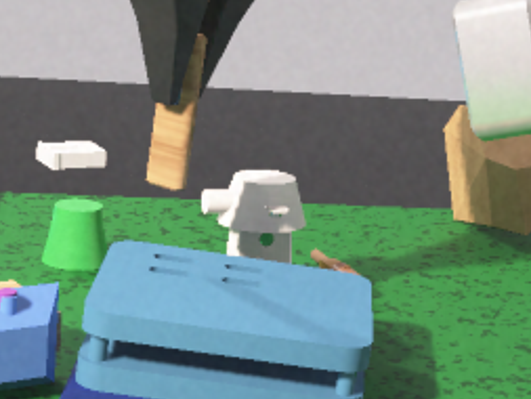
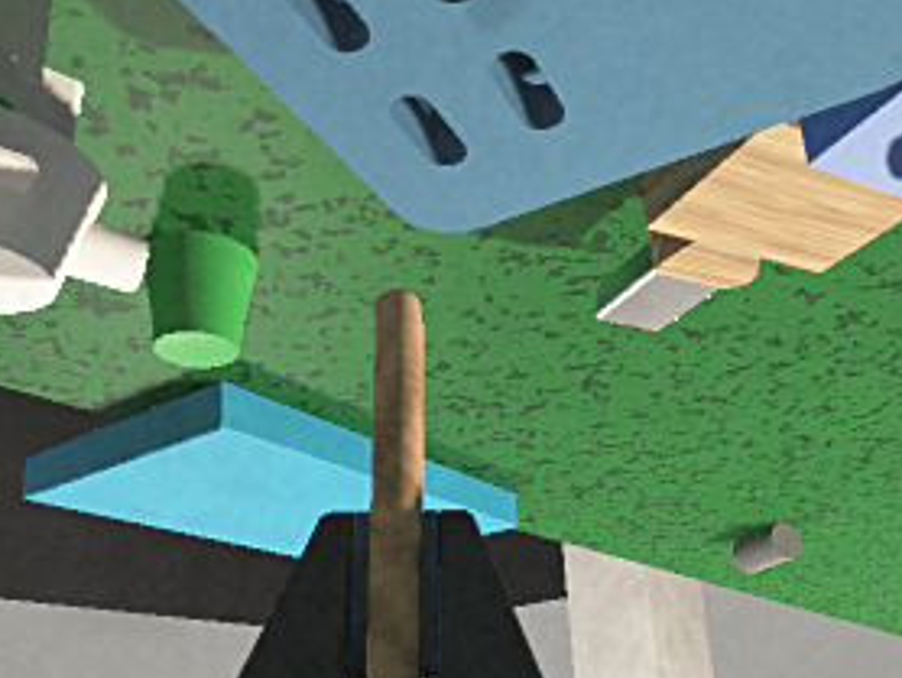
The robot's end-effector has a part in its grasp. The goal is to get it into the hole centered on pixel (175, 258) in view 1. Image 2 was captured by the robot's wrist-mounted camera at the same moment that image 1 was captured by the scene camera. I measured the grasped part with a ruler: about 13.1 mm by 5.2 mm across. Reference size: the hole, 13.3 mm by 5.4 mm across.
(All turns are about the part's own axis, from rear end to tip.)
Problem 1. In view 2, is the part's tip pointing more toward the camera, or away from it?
away
